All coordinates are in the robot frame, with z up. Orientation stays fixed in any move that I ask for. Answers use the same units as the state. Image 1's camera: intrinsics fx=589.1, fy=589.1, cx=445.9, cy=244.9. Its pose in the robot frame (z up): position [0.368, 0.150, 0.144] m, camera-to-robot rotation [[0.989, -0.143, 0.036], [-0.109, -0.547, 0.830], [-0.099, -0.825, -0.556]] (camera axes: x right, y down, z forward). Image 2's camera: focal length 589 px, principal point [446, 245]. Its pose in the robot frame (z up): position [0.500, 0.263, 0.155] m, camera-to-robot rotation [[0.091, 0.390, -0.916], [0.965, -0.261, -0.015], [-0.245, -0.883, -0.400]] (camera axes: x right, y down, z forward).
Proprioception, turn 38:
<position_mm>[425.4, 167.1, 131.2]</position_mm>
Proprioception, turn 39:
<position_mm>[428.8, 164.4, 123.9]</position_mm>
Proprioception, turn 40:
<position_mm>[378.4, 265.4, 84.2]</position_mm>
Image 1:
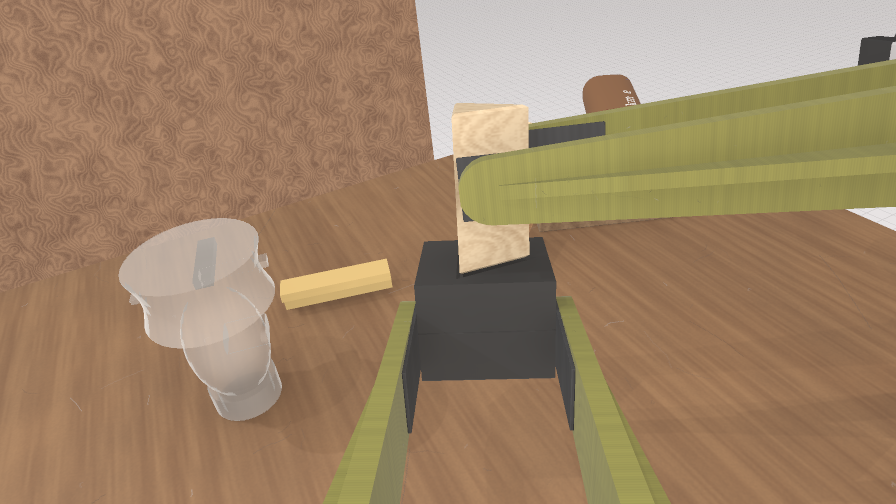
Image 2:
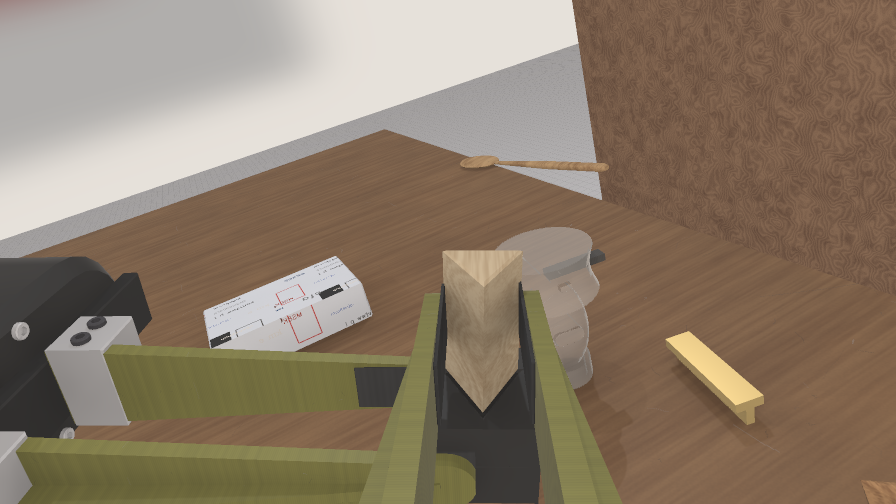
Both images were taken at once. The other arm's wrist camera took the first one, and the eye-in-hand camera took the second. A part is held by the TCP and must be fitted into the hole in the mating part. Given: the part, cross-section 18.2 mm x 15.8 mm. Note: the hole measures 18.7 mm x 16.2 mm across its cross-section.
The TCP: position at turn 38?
[425.4, 167.1, 131.2]

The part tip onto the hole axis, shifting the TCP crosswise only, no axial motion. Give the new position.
[378.4, 265.4, 84.2]
